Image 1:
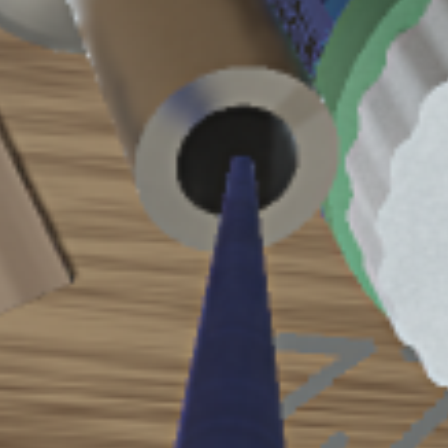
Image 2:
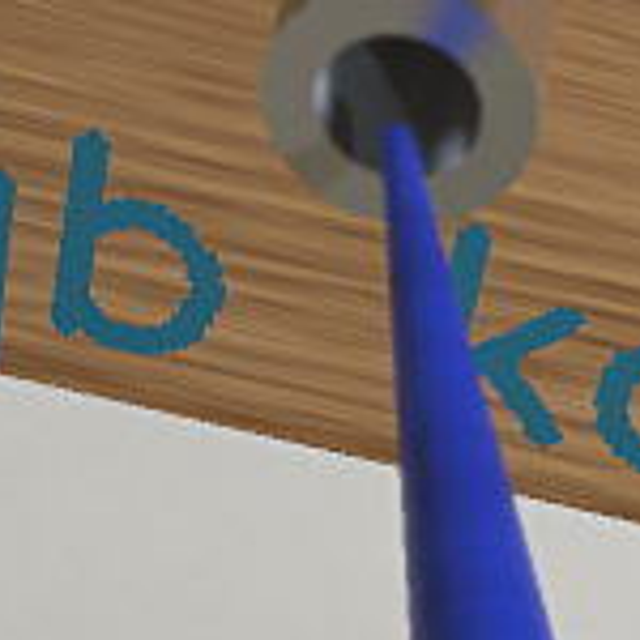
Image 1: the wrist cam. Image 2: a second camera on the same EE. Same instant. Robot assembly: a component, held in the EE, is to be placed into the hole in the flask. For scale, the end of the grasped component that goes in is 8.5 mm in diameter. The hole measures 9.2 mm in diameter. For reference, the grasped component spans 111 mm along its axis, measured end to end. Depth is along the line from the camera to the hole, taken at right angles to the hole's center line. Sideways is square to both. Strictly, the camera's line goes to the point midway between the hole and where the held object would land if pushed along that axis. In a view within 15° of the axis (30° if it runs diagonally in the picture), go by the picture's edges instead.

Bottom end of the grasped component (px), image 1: x=242, y=165
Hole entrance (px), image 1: x=237, y=162
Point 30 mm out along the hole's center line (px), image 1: x=332, y=375
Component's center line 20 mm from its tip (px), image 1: x=236, y=298
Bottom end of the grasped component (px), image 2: x=395, y=138
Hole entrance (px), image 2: x=399, y=107
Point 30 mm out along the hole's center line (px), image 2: x=324, y=456
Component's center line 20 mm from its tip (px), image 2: x=435, y=374
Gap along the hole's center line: 1.9 mm
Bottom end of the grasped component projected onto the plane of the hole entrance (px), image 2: x=400, y=118
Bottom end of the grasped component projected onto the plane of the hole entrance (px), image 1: x=237, y=153

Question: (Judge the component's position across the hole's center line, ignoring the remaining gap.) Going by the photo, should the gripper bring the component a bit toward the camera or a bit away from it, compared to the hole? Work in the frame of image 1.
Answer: A bit away from the camera, 0.6 mm.

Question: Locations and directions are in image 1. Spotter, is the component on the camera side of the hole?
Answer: Yes

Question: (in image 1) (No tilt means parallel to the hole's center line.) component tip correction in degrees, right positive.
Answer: -11

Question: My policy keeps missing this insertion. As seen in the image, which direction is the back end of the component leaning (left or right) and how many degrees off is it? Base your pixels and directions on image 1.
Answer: Left, 11 degrees

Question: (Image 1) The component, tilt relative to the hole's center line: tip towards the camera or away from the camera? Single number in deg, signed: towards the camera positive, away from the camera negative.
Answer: -6

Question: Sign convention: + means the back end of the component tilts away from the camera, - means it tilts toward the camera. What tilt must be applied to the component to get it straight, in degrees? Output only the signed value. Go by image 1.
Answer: +6
